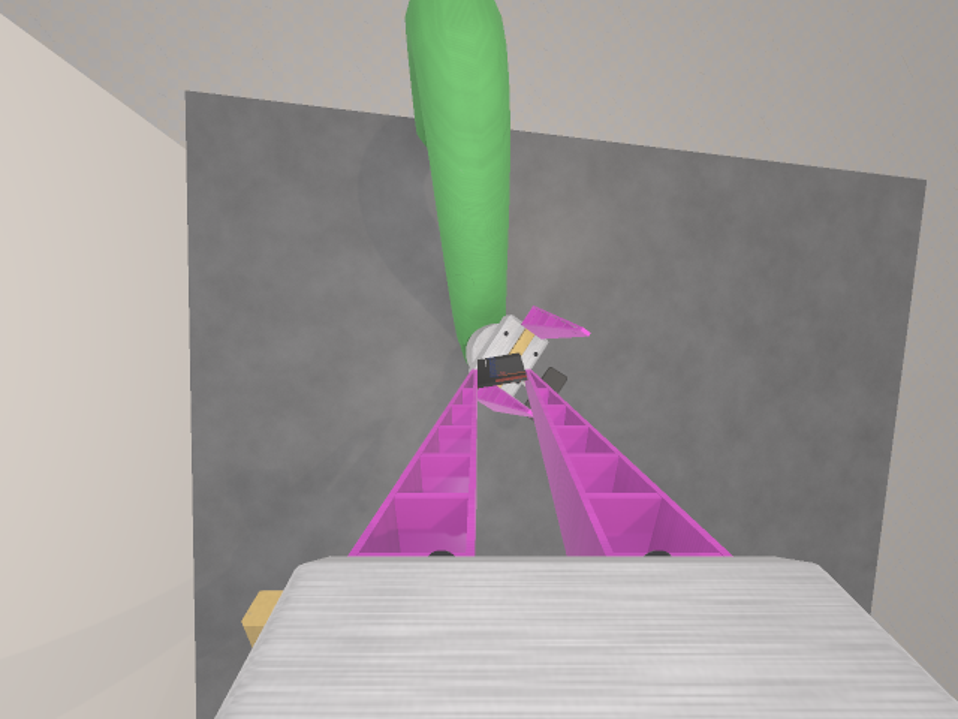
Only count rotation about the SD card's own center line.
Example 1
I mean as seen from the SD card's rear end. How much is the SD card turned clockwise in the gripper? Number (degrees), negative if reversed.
-10

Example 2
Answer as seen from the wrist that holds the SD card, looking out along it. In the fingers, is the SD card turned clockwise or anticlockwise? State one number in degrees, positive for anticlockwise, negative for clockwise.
+10

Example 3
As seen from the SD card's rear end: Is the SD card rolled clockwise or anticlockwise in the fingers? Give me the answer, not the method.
anticlockwise

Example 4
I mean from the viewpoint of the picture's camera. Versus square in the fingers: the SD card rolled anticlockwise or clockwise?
anticlockwise
